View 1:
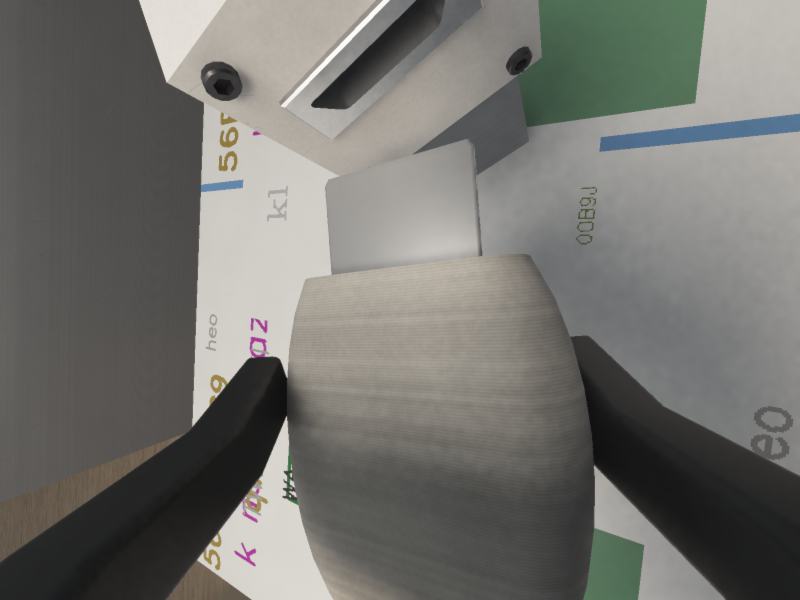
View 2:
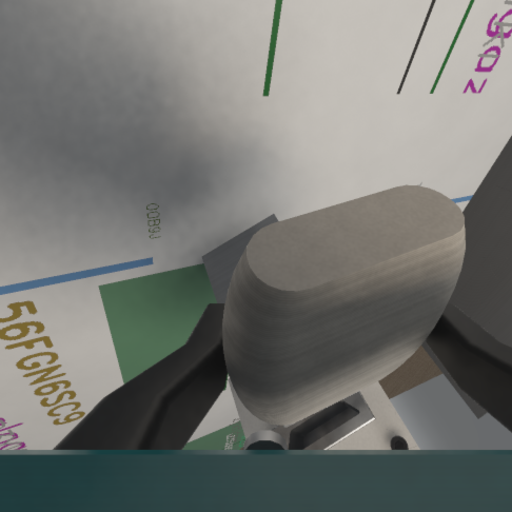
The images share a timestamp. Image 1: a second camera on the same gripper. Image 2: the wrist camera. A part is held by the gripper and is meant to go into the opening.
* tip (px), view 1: (397, 167)
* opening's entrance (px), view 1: (381, 58)
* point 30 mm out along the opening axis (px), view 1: (449, 195)
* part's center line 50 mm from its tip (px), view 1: (417, 427)
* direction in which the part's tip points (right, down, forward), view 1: [-0.07, -1.00, 0.00]
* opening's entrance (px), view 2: (320, 425)
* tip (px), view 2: (320, 398)
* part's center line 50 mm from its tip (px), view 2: (338, 322)
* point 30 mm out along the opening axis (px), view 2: (297, 413)
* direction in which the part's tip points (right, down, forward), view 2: [0.00, 0.77, 0.64]
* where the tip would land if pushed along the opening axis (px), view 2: (330, 407)
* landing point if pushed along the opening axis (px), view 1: (362, 93)

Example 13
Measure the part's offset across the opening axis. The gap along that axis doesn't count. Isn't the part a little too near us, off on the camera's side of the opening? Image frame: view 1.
No

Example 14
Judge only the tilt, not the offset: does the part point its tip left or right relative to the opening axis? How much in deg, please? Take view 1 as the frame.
right, 21°

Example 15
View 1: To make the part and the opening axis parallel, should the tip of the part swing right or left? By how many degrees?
left, 21°

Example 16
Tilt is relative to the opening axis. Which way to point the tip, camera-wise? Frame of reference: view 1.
Away from the camera.

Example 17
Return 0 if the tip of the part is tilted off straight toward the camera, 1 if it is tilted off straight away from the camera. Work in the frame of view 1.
0
